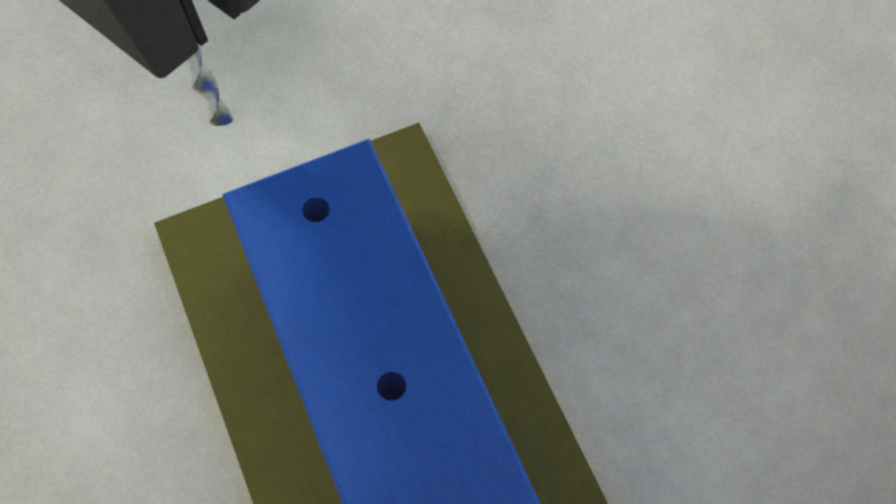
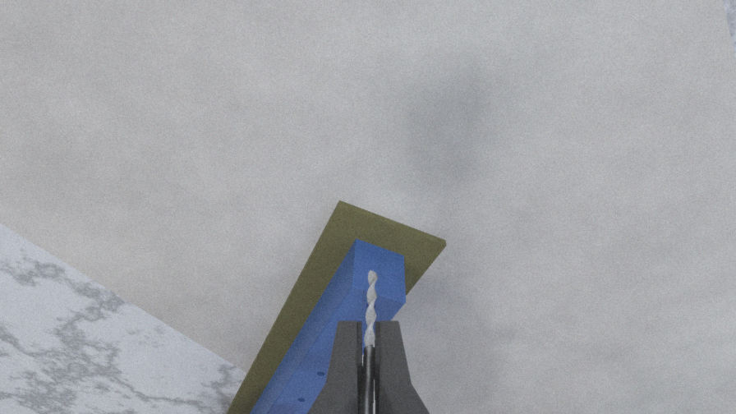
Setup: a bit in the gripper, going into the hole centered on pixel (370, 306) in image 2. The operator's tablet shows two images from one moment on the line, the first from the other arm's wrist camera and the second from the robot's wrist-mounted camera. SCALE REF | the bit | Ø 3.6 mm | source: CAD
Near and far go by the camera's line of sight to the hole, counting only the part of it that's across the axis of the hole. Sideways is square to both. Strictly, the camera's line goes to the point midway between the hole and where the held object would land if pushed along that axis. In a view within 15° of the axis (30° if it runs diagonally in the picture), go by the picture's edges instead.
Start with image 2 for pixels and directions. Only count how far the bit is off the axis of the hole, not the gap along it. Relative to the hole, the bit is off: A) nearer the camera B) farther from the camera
A
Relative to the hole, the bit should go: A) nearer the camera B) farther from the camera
B
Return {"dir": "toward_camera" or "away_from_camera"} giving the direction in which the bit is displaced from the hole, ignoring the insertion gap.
{"dir": "toward_camera"}
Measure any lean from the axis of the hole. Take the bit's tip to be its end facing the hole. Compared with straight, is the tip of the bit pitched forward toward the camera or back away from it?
The tip is pitched back away from the camera.
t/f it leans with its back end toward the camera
true
